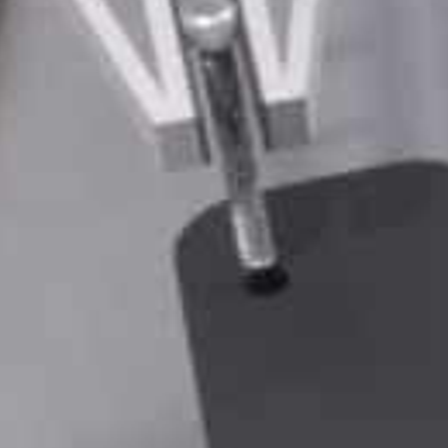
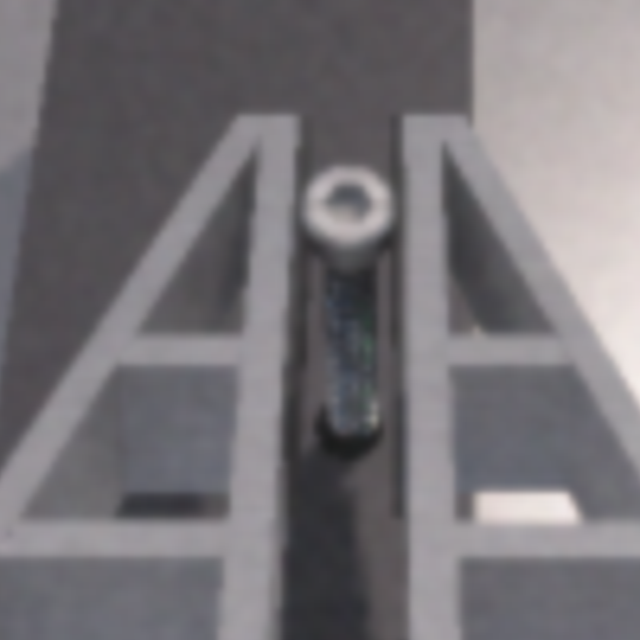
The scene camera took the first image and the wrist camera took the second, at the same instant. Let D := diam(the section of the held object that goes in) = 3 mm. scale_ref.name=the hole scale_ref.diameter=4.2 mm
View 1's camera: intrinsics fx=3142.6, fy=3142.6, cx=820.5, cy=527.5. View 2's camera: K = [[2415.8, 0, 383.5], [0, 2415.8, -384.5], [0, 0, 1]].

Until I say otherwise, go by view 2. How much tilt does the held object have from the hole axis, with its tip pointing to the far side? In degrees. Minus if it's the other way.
4

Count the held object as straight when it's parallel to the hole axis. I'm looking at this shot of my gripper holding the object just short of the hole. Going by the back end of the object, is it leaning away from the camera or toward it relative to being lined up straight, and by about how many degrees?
Toward the camera, 4°

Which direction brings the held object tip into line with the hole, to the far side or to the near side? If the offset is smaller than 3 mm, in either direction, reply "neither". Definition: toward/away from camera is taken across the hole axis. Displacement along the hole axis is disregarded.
neither
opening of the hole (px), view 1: [265, 282]
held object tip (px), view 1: [257, 259]
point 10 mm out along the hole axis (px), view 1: [243, 192]
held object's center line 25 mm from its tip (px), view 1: [207, 9]
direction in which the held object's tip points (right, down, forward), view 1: [0.05, 0.77, 0.64]
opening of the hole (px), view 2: [349, 427]
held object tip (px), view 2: [353, 413]
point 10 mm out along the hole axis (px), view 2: [353, 342]
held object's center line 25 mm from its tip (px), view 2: [348, 206]
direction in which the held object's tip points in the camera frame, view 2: [0.00, 0.67, 0.74]
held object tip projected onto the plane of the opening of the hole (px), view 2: [352, 433]
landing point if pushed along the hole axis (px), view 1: [263, 280]

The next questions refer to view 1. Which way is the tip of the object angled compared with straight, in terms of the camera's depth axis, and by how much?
Toward the camera, 4°

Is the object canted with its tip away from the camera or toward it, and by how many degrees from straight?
Tip toward the camera, 4°
